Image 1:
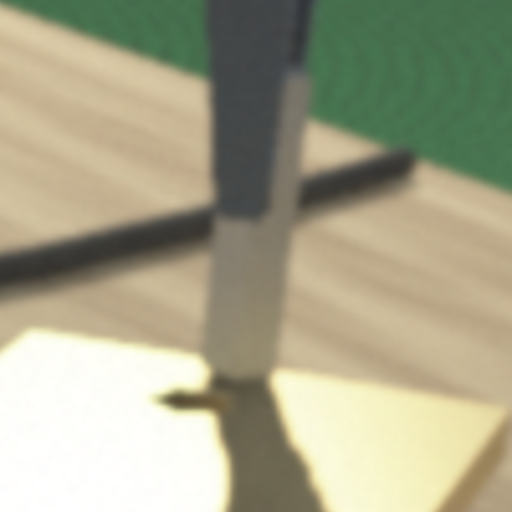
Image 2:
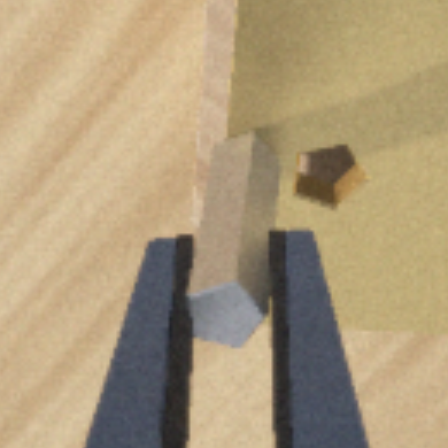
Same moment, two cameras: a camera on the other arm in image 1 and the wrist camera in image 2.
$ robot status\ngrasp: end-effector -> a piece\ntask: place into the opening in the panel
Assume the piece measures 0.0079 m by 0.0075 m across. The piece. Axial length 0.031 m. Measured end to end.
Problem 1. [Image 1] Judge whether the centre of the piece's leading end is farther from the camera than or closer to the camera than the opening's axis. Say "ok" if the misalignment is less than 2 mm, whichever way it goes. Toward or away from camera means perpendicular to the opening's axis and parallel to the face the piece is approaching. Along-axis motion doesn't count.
Farther

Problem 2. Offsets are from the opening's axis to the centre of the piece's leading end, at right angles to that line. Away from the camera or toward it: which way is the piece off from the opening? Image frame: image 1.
away
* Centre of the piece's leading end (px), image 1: [239, 369]
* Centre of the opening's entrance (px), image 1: [192, 400]
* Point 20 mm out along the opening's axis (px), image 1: [202, 205]
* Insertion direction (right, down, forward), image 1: [-0.09, 0.94, 0.33]
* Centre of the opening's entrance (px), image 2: [328, 177]
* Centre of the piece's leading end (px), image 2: [244, 161]
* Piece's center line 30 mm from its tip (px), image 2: [225, 311]
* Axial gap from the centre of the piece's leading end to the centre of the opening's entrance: 0.4 mm
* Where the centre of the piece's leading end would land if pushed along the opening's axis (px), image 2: [244, 159]
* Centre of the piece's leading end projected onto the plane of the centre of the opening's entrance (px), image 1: [238, 373]
